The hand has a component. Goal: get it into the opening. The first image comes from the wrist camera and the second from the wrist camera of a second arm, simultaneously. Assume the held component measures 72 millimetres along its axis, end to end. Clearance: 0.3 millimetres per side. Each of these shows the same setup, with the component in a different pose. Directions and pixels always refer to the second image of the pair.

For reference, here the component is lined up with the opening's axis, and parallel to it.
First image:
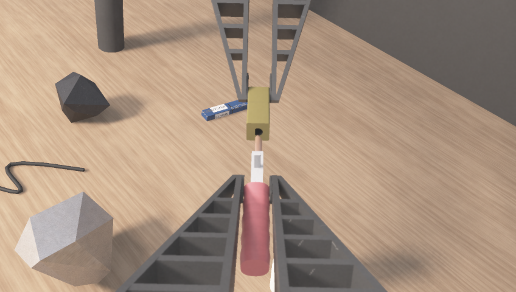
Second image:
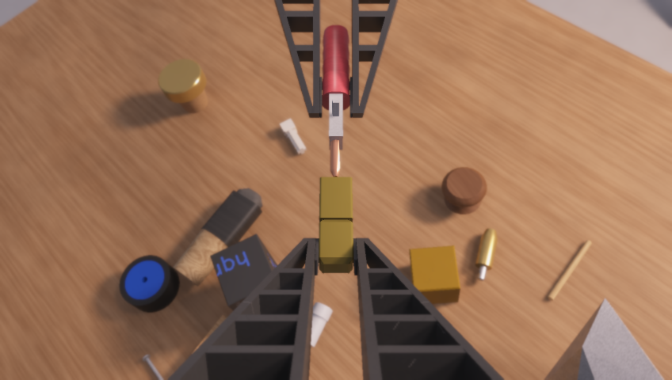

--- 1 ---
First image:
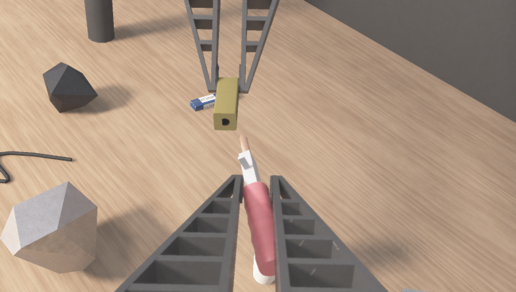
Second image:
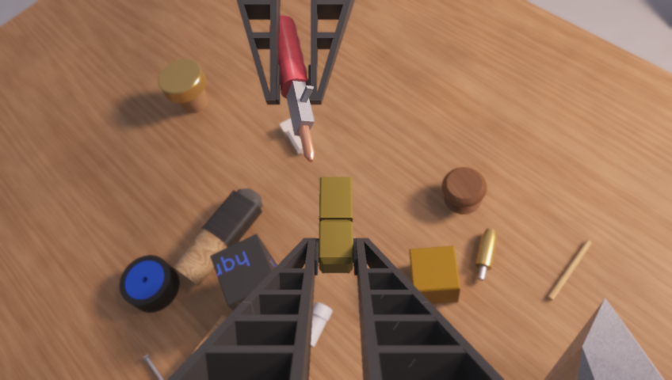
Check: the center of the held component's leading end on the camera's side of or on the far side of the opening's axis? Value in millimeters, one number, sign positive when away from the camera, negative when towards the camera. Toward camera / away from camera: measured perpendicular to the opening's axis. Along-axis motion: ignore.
0.0
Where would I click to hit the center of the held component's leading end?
[311, 160]

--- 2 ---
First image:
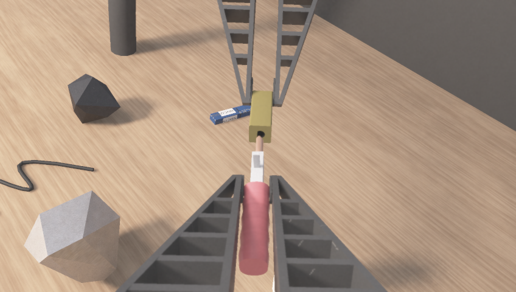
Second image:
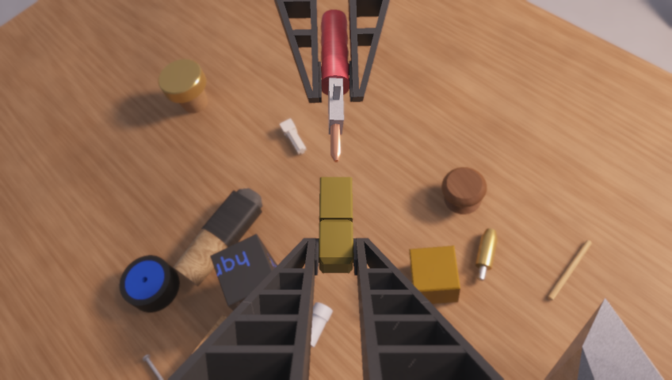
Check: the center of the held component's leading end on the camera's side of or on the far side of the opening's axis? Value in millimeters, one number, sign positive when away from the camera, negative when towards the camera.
-4.5
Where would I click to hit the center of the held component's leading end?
[336, 161]

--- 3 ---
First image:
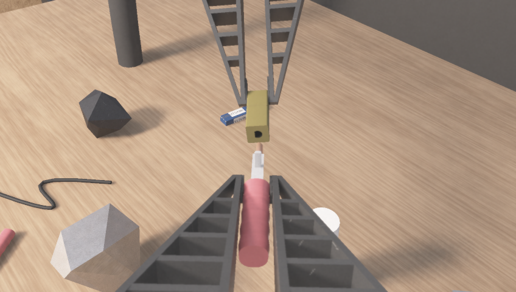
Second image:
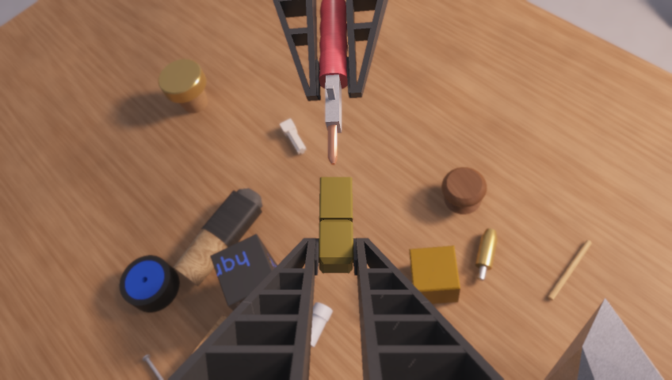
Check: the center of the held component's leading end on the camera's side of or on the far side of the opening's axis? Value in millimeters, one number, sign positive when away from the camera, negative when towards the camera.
-1.2
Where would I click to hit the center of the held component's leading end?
[333, 164]

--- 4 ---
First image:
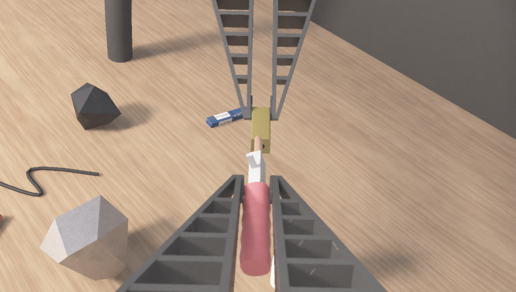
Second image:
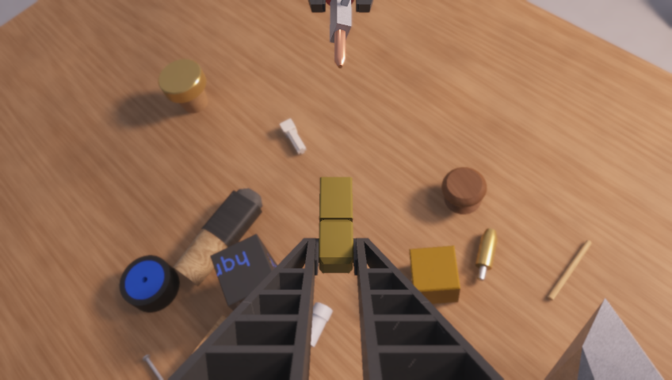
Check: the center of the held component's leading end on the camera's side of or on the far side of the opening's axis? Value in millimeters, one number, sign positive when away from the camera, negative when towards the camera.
-31.9
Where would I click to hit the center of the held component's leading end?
[340, 66]
